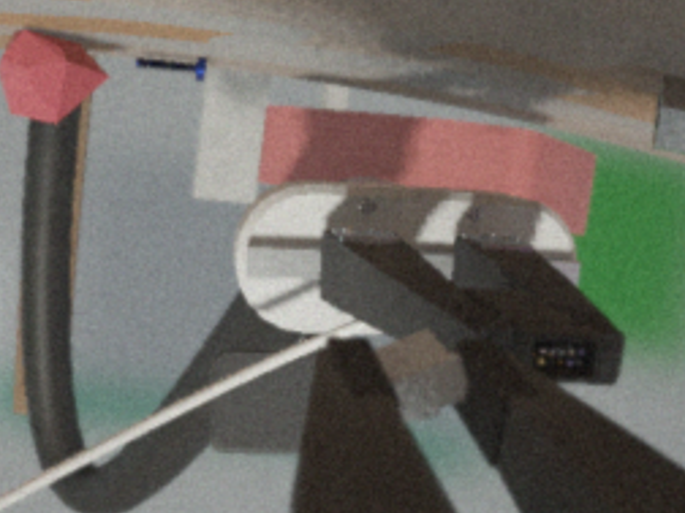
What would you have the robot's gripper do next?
Swing the gripped item's back end 3 degrees up in the image, pivoting on its leading end. Twist it 23 degrees clockwise, as seen from its back end. Shift the gripped item 33 mm right and 1 mm down in the image. Then push it straight in.
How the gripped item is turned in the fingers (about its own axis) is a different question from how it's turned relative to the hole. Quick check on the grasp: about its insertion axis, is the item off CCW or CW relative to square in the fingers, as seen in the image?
CCW
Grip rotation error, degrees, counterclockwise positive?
+23°
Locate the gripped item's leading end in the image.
(398, 358)
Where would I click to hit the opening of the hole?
(564, 359)
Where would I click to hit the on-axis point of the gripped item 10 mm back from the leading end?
(411, 378)
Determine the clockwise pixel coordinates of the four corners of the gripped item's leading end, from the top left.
(356, 355), (427, 327), (438, 361), (368, 388)
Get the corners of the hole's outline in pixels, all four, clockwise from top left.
(534, 340), (598, 342), (593, 377), (529, 376)
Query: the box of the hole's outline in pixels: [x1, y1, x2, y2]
[529, 340, 598, 377]
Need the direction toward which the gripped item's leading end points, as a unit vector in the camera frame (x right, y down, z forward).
[-0.02, -0.34, 0.94]
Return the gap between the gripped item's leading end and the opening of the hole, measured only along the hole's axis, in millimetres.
2
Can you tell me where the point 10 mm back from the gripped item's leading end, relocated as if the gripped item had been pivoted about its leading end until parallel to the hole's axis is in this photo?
(412, 376)
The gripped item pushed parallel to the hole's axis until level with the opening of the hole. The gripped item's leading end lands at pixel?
(395, 355)
